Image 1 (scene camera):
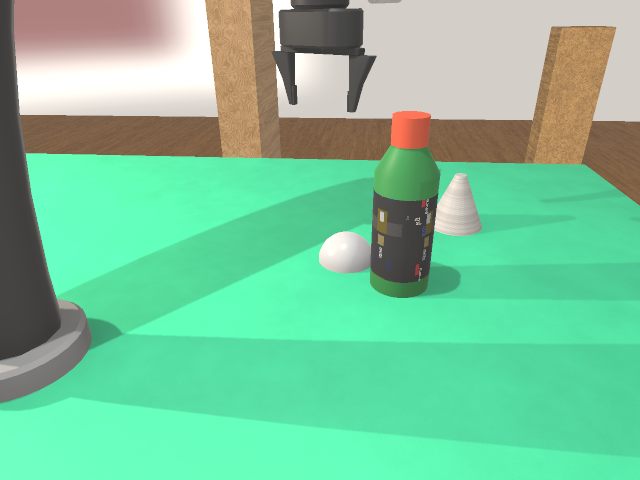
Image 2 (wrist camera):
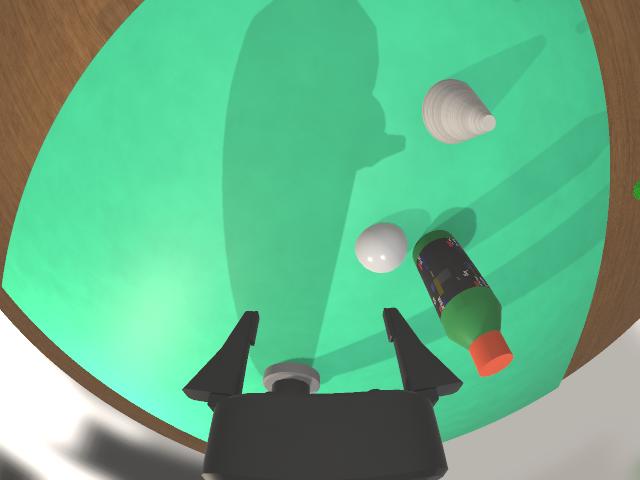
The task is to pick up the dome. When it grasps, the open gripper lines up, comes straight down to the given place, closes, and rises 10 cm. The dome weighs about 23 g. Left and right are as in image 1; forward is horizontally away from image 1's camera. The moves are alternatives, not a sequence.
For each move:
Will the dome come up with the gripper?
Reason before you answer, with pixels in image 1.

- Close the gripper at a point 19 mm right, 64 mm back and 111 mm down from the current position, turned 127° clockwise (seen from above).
Open fingertips: (310, 242) and (372, 233)
Their height above the table: 18 mm
Way in: clear.
The fingers overlap it by 8 mm from their tips.
They meet a corner or a slope.
That's too steep for friction to hold.
Answer: No

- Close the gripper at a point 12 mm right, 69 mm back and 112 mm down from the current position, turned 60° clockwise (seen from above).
Open fingertips: (331, 257) and (338, 227)
Their height above the table: 17 mm
Way in: clear.
The fingers overlap it by 8 mm from their tips.
They meet a corner or a slope.
That's too steep for friction to hold.
Answer: No
